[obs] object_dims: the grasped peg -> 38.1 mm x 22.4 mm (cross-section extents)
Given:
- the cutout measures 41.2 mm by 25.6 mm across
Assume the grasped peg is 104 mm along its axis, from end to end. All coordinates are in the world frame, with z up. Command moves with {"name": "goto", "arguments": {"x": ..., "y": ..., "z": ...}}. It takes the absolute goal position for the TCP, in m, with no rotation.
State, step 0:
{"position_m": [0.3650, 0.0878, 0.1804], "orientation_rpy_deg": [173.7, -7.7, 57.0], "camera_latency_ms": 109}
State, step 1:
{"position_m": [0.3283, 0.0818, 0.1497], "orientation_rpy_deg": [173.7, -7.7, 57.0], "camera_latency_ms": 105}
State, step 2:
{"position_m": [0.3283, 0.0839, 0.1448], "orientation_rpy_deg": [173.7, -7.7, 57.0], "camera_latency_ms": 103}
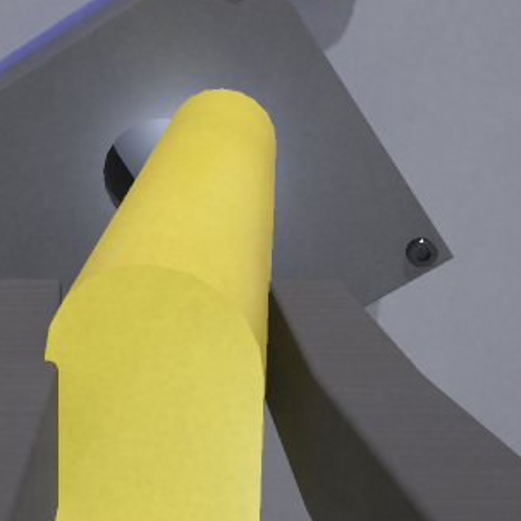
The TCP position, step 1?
[0.3283, 0.0818, 0.1497]

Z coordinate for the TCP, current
0.1448 m
